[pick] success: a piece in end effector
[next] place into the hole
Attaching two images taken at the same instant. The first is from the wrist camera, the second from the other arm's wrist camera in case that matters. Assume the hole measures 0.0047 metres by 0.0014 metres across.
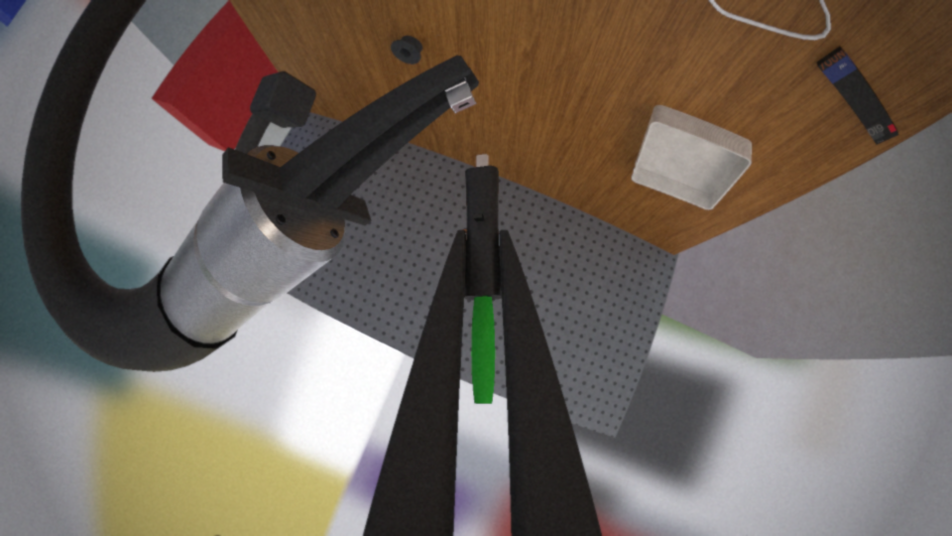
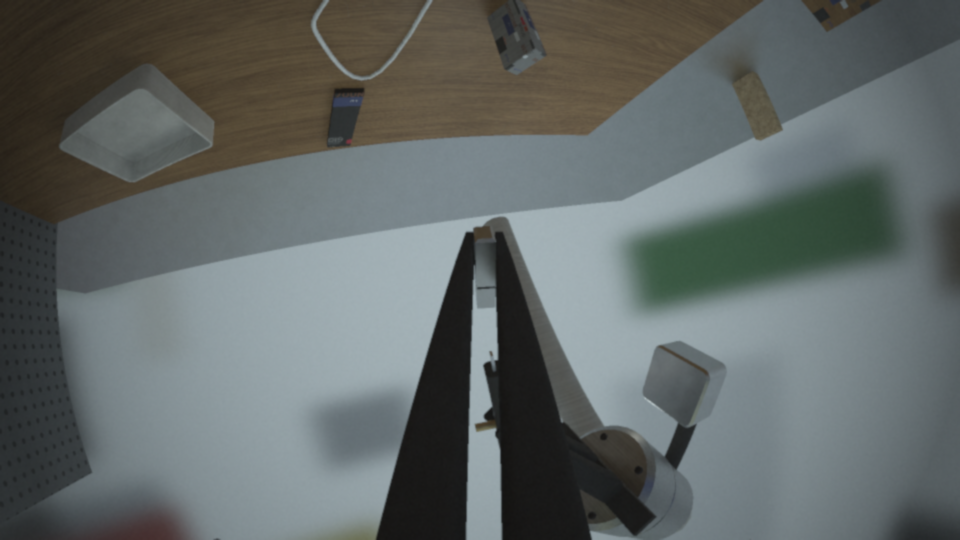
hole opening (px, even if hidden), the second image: (484, 299)
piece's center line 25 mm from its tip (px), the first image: (482, 222)
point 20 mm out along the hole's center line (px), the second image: (485, 344)
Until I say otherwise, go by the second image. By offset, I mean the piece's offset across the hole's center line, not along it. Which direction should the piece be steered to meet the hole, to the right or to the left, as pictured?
It should be steered to the left.
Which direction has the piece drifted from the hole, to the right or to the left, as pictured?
It has drifted to the right.
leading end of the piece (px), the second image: (491, 353)
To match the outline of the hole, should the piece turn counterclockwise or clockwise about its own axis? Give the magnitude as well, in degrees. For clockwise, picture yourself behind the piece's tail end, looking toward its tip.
4° counterclockwise
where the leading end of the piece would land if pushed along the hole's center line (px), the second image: (491, 299)
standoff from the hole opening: 25.1 mm
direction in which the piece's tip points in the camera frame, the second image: [-0.16, -0.93, -0.33]
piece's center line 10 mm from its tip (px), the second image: (495, 375)
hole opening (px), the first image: (463, 105)
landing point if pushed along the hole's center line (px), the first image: (461, 102)
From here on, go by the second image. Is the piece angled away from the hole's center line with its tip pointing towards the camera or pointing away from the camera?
away
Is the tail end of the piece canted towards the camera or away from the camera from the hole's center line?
towards
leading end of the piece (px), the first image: (481, 155)
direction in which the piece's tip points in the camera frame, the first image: [0.00, -0.96, 0.27]
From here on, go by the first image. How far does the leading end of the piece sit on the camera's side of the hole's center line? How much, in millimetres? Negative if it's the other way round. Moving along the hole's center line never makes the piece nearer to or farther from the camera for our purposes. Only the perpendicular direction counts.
2.0
